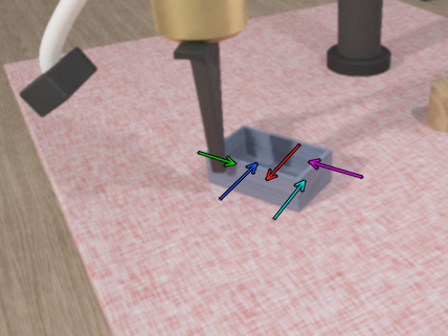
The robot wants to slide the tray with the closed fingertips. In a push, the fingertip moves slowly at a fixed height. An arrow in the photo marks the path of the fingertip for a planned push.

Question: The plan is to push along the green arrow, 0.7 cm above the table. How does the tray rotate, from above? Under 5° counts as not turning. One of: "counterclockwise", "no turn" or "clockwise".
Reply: no turn
